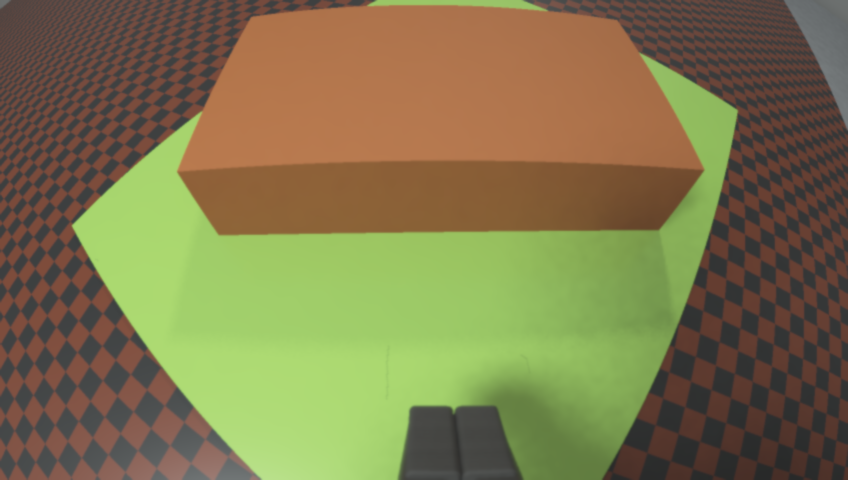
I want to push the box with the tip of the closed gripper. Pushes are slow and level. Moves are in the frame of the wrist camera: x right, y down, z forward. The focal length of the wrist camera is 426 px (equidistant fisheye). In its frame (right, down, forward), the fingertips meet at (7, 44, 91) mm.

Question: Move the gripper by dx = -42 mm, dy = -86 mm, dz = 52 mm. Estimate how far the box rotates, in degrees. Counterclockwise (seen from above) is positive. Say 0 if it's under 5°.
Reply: -16

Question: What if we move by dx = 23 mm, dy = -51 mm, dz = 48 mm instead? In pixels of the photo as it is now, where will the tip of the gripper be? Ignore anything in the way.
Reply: (513, 216)

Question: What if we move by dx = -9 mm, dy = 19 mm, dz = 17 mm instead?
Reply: (415, 464)

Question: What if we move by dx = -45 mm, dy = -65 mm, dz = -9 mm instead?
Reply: (239, 136)

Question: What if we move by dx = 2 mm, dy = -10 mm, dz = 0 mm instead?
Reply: (460, 388)

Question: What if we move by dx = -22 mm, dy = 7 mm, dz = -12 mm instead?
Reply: (349, 478)

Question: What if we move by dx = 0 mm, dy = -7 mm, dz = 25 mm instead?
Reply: (447, 368)

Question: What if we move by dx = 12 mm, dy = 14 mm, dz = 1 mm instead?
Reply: (498, 476)
